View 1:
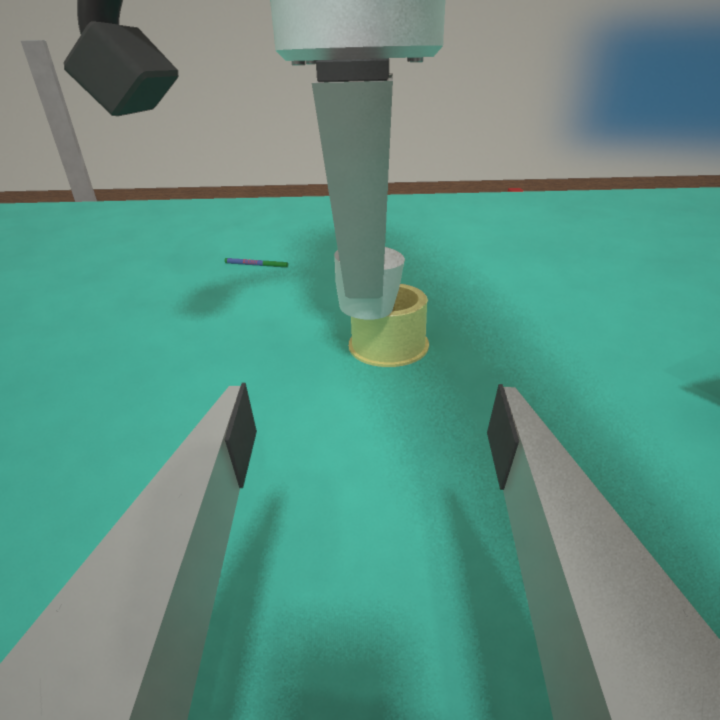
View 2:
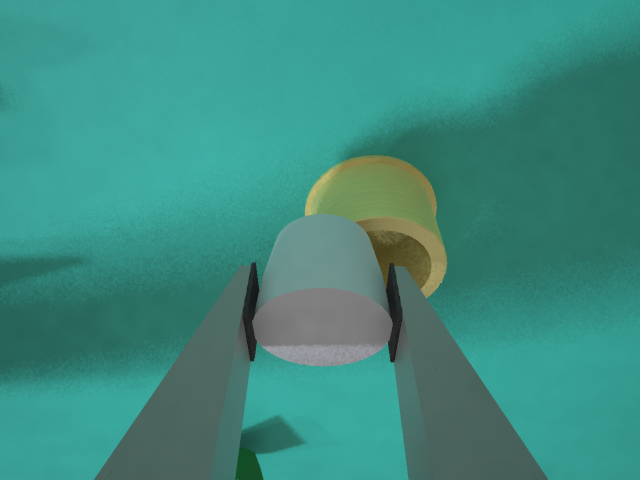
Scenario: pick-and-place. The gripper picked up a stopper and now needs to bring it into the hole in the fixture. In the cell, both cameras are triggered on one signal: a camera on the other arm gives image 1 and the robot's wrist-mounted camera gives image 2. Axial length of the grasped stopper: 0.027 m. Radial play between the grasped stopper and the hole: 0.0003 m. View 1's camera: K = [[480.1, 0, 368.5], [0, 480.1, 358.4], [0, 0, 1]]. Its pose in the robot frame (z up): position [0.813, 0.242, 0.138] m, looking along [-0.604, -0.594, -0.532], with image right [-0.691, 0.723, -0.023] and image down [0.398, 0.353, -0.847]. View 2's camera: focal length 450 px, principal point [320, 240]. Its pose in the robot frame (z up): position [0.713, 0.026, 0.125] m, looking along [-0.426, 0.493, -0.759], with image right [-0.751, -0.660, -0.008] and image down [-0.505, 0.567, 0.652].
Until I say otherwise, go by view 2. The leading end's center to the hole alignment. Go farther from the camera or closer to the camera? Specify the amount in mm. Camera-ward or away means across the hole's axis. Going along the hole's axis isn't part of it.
13 mm farther

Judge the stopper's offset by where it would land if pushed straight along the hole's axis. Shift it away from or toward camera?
Away

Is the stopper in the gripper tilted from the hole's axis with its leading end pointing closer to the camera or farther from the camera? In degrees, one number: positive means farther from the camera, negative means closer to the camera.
-5

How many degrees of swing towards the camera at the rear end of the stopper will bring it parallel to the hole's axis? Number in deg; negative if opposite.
5

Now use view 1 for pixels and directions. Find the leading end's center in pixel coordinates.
[366, 307]

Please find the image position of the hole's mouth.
[388, 298]

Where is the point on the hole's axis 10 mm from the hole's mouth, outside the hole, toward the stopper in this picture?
[388, 280]

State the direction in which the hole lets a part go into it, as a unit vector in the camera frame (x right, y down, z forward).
[0.02, 0.85, 0.53]

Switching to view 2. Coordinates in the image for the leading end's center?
[323, 249]

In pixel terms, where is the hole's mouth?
[377, 271]

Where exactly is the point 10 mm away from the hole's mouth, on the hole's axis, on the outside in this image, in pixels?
[380, 296]

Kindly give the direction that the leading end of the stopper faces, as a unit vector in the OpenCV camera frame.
[0.01, -0.72, 0.70]

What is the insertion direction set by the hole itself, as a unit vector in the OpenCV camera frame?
[0.01, -0.65, 0.76]

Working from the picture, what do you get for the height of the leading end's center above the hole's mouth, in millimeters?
3

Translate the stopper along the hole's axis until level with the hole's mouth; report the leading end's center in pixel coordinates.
[323, 242]

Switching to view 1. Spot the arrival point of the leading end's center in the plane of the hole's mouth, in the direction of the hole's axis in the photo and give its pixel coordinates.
[366, 311]

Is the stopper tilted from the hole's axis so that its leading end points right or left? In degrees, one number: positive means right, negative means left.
-5

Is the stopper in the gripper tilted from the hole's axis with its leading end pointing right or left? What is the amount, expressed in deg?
5 degrees left
